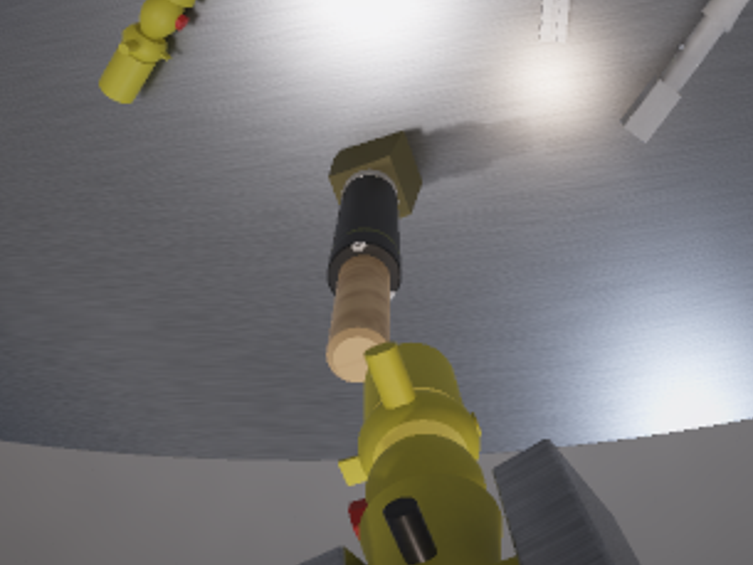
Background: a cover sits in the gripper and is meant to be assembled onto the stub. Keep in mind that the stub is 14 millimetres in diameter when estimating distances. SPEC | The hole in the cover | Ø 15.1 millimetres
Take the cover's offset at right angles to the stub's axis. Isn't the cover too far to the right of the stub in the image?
Yes
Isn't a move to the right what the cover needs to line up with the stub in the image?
No
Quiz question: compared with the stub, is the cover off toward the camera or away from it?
Toward it
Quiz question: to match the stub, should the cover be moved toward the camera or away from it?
Away from it
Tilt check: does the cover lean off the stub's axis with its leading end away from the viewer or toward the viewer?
Away
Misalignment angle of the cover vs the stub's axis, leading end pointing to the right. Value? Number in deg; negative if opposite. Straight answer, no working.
-2
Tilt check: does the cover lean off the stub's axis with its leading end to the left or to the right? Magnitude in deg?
Left, 2 degrees
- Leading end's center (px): [409, 383]
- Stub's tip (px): [358, 359]
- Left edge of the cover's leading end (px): [364, 383]
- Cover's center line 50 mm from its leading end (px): [429, 521]
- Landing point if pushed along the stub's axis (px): [408, 353]
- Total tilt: 6 degrees
